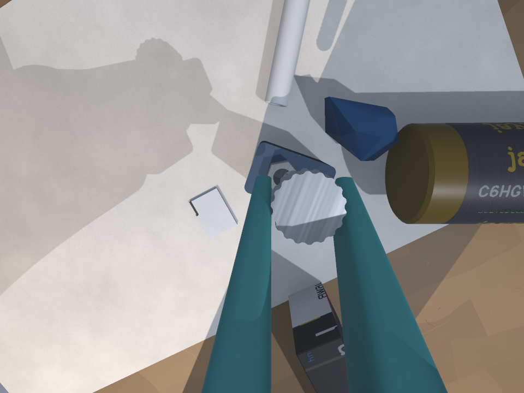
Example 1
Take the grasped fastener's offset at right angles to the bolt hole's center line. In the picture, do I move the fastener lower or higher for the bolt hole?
Move it lower in the picture.

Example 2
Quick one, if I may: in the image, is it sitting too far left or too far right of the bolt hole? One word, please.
right

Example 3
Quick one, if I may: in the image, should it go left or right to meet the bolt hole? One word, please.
left
